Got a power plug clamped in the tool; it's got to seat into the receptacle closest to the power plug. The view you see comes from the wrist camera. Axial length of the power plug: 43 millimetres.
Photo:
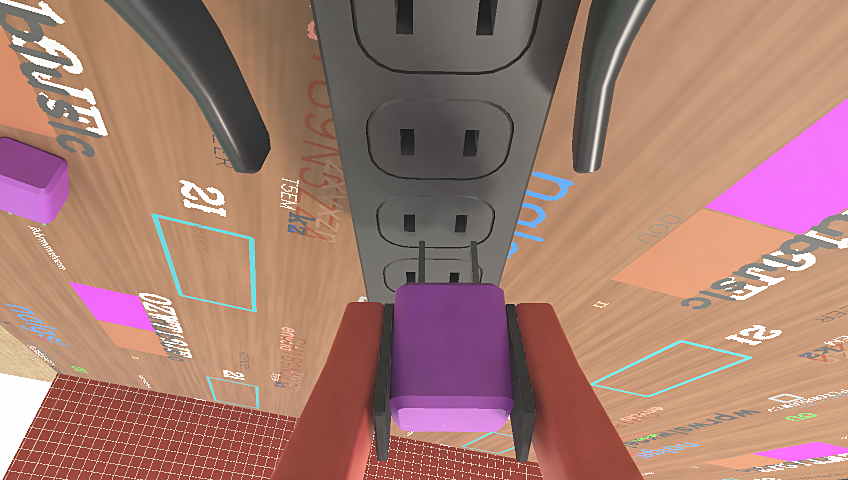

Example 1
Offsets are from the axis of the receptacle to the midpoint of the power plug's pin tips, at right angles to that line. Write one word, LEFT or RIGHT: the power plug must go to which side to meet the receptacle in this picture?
LEFT
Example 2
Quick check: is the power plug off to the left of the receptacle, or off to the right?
It's off to the right.
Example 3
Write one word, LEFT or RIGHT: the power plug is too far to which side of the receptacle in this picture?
RIGHT
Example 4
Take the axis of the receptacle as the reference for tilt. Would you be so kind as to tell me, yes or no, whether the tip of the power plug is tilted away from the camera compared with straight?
Yes
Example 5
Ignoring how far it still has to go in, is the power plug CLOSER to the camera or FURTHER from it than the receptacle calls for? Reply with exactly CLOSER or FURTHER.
FURTHER
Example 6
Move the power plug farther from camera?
No
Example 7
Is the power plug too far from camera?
Yes
